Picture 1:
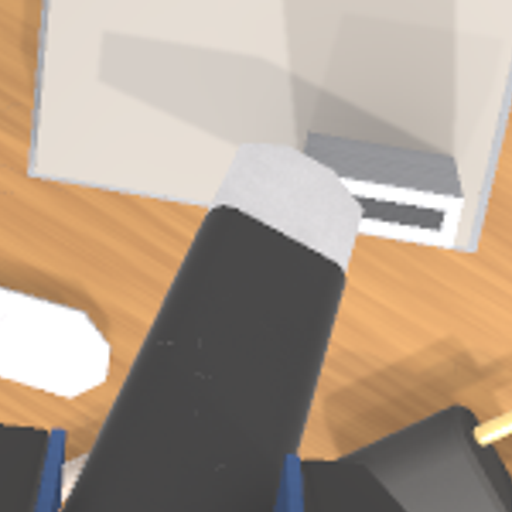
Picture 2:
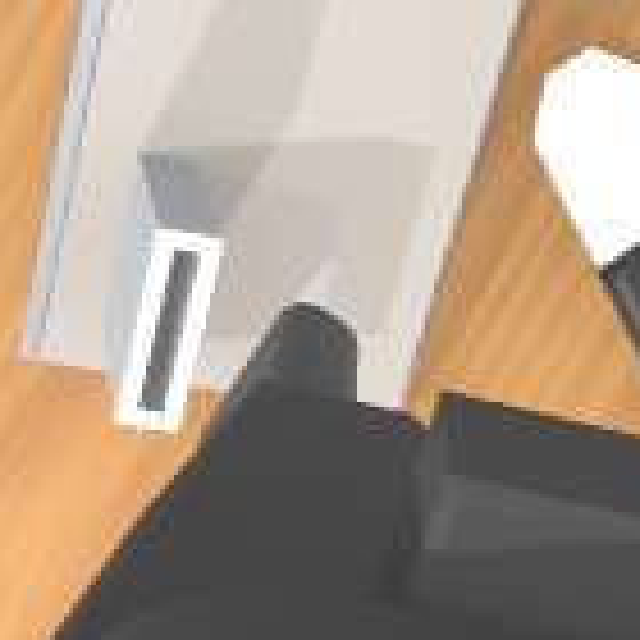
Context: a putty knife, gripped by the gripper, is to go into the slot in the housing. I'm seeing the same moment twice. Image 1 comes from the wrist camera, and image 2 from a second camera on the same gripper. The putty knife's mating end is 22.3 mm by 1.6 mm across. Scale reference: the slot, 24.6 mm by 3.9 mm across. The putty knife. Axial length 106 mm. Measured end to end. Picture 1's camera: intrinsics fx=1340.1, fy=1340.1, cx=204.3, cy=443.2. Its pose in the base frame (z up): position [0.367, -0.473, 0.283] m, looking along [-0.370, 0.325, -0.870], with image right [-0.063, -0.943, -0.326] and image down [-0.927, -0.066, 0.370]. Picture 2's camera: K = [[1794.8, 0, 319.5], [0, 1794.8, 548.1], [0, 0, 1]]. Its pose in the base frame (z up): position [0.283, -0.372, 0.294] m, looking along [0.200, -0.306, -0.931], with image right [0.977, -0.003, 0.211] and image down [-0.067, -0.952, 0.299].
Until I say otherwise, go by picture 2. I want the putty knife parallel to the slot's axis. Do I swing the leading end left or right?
left

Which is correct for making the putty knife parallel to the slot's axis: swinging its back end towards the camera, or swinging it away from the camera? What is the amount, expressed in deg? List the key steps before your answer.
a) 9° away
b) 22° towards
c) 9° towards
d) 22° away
If it were straight, the putty knife would be seen about 24° from end-on
It's seen about 15° from end-on
Its back end leans 24 - 15 = 9° towards the camera, so its leading end points away from the camera
=> a

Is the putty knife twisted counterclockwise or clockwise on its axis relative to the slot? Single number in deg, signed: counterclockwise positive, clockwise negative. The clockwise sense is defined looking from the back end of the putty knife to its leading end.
-19

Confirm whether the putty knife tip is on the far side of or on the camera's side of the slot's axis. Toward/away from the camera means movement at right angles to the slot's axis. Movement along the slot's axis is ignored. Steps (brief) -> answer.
Picture 2: leading end at [291, 314], slot at [168, 333]
Picture 1: leading end at [308, 159], slot at [376, 209]
Let g be the gap along the axis, d the offset away from picture 2's camera, and s the offset to the right in picture 2
s ≈ 16.7 mm
In picture 2 it looks 1.1 mm out along the axis: 0.4 g + 0.91 d - 0.08 s = 1.1
In picture 1 it looks -11.1 mm across the axis (right is positive): 0.95 d - 0.31 s = -11.1
Solving: g = 20.3 mm, d = -6.2 mm
=> camera's side
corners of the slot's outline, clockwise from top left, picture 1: [311, 187], [445, 210], [440, 231], [307, 208]
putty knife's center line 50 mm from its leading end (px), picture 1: [249, 314]
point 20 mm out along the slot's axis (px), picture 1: [375, 240]
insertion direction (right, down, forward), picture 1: [0.12, -0.42, 0.90]
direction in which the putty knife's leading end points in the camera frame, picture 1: [0.22, -0.59, 0.78]
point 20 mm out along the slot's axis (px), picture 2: [182, 392]
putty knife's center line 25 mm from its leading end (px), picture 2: [282, 371]
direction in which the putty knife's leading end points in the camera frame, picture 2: [0.03, -0.38, 0.92]
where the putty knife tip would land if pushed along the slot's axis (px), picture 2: [270, 259]
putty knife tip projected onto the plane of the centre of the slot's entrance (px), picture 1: [314, 133]

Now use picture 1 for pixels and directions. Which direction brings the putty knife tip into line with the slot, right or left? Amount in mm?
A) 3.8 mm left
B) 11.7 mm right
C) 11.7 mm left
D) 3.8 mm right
B

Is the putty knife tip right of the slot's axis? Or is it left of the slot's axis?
left
